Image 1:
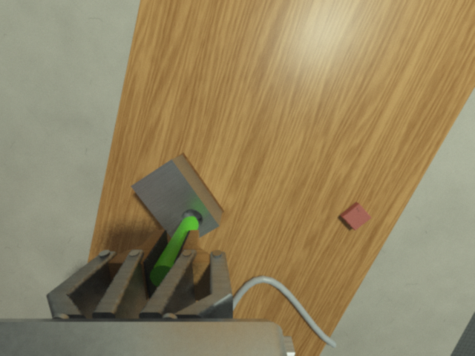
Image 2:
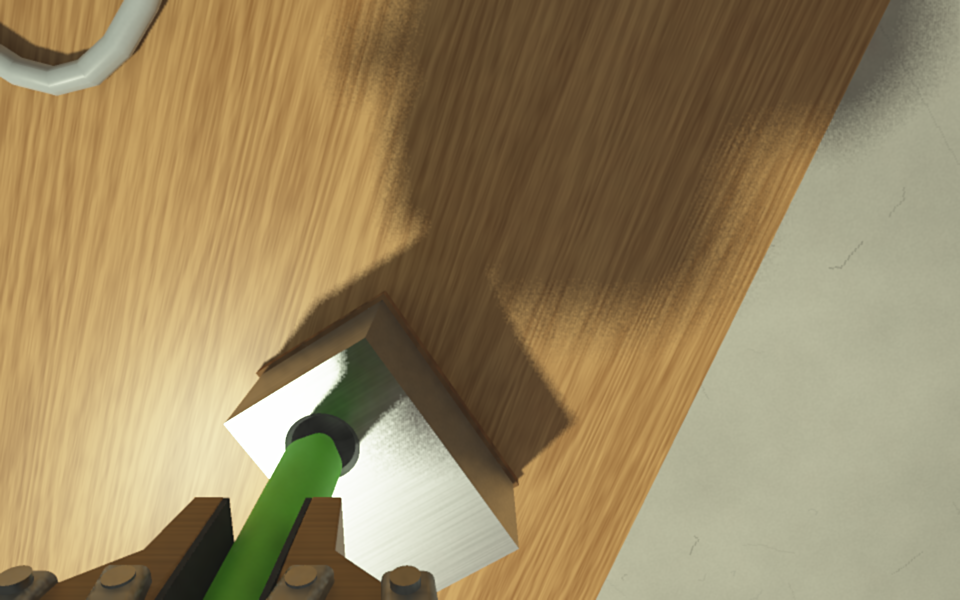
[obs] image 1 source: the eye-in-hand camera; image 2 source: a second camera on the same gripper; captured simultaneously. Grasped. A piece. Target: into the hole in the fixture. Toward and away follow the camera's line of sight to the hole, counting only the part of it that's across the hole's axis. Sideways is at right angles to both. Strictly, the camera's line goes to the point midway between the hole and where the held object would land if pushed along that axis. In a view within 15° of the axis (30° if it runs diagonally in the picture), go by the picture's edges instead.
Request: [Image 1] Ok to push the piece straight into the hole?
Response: Yes. It's lined up and straight, so guide it straight in.
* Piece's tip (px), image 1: (192, 219)
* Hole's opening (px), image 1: (191, 219)
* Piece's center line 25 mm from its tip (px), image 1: (184, 235)
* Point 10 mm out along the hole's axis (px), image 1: (188, 225)
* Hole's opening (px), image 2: (322, 447)
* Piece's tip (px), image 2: (320, 446)
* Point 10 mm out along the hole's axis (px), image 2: (312, 469)
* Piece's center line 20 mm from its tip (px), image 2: (298, 493)
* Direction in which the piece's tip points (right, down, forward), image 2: [0.00, -0.30, 0.95]
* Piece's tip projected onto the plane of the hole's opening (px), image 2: (320, 445)
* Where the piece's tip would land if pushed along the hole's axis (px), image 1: (192, 219)

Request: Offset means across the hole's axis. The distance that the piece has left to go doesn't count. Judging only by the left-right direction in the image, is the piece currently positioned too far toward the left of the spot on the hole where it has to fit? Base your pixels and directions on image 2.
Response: Yes
